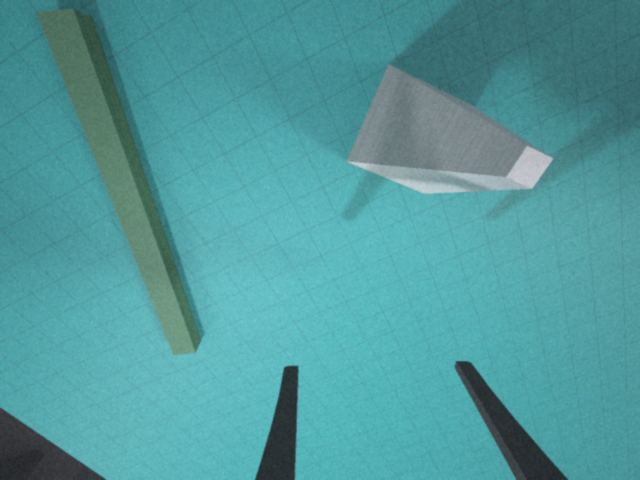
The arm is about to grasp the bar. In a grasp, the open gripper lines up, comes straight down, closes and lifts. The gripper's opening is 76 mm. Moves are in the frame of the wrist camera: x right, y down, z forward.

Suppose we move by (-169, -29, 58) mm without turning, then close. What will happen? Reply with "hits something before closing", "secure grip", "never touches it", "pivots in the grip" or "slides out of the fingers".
hits something before closing

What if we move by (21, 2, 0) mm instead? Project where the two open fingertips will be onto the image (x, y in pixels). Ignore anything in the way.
(343, 373) and (498, 368)

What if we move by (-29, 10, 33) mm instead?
(252, 359) and (380, 356)

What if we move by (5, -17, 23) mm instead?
(311, 319) and (445, 316)

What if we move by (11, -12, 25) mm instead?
(321, 327) and (453, 324)

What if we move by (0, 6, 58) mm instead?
(304, 339) and (415, 336)

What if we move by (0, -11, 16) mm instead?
(300, 334) and (441, 331)

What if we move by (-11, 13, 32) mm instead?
(283, 366) and (411, 362)

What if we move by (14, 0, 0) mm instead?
(327, 368) and (482, 364)
